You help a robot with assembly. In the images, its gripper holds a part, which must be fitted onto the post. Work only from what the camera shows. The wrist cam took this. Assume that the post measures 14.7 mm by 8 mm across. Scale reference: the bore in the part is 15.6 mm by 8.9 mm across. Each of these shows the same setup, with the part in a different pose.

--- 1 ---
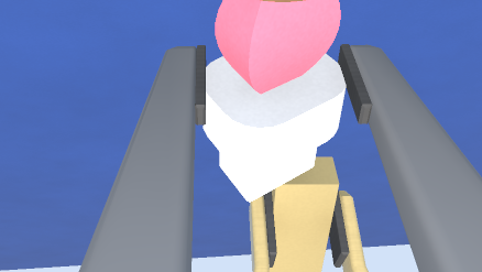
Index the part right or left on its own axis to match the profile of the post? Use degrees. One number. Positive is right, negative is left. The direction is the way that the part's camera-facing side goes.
-31.5

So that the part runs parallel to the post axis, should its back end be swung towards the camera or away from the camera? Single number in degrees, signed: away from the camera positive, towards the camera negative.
0.8

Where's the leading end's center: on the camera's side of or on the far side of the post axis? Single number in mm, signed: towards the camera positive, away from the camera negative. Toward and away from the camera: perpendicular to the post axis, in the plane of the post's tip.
2.2

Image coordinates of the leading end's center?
(266, 165)

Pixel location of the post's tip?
(304, 170)

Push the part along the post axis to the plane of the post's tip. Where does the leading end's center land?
(266, 171)

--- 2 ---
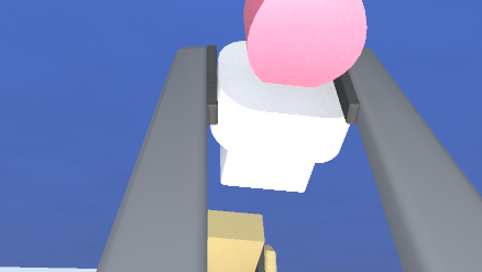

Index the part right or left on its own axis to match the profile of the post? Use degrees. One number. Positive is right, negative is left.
0.0

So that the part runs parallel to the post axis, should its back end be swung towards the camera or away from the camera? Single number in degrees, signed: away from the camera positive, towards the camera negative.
0.0

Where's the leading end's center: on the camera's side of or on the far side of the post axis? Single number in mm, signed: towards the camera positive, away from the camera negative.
0.8

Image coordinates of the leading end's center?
(260, 167)

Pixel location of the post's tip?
(235, 225)

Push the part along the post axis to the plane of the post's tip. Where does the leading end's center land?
(242, 230)

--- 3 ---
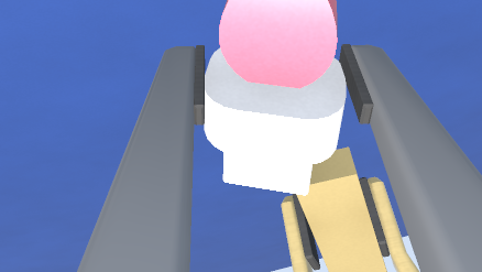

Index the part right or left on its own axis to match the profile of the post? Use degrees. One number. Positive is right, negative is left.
11.5

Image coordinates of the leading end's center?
(267, 167)

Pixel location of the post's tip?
(321, 167)

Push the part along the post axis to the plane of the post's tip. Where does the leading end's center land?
(272, 179)

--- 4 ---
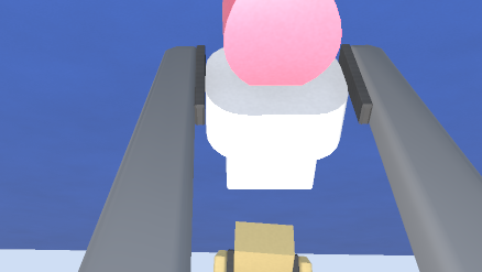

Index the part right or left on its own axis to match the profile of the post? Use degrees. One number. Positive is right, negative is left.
-5.0

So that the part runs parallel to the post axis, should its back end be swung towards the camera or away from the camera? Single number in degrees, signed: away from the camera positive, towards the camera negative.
-2.5

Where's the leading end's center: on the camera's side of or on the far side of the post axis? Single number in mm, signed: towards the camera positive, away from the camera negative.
-5.2

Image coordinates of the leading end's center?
(267, 167)

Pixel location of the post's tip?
(264, 237)

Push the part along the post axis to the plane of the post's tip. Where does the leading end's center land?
(263, 219)

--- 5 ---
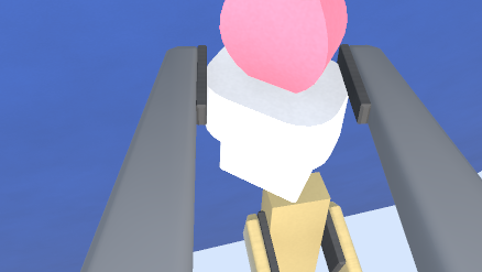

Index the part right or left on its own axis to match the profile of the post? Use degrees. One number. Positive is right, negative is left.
40.3

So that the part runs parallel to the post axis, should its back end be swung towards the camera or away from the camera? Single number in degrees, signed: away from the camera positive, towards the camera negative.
-1.0

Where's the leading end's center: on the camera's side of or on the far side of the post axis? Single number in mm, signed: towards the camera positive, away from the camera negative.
2.6

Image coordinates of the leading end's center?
(266, 166)

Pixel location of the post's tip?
(296, 189)

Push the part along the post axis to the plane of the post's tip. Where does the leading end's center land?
(264, 192)

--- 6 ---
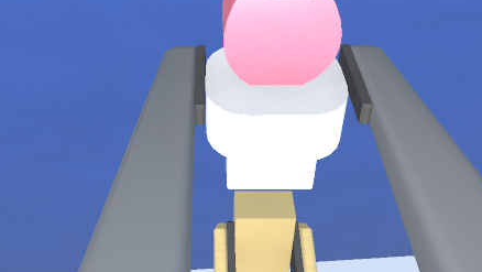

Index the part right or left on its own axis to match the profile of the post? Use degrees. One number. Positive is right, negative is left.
0.0

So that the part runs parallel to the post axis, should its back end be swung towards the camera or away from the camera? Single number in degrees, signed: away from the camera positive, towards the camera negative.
0.0

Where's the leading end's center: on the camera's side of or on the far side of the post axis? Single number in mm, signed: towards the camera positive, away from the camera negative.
0.0

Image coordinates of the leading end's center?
(267, 167)

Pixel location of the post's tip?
(264, 204)

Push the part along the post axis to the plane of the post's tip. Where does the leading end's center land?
(264, 204)

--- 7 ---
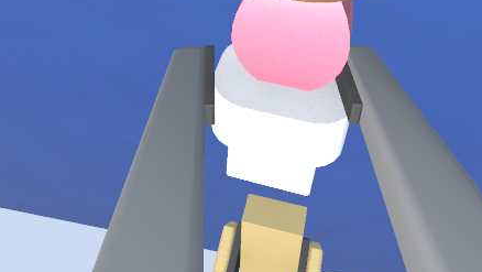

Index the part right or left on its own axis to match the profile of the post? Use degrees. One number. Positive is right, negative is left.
-0.1

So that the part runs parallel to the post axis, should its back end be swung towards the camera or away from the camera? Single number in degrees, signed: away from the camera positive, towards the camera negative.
0.3

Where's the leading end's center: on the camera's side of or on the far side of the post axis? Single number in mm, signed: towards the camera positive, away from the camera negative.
-4.5

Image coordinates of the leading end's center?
(271, 164)

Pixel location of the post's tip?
(274, 213)

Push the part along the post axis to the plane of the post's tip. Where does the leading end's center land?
(268, 197)

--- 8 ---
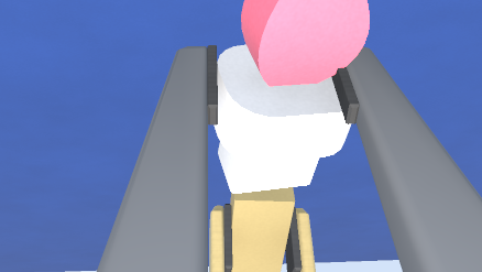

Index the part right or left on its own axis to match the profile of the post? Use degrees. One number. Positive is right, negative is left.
-13.9

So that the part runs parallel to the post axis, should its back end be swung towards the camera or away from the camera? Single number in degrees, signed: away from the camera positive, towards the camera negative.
-1.6

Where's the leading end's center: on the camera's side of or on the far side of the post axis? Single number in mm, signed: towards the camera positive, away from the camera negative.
2.5

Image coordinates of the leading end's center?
(262, 168)

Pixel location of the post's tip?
(263, 187)

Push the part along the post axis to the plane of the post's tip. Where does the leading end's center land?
(259, 194)
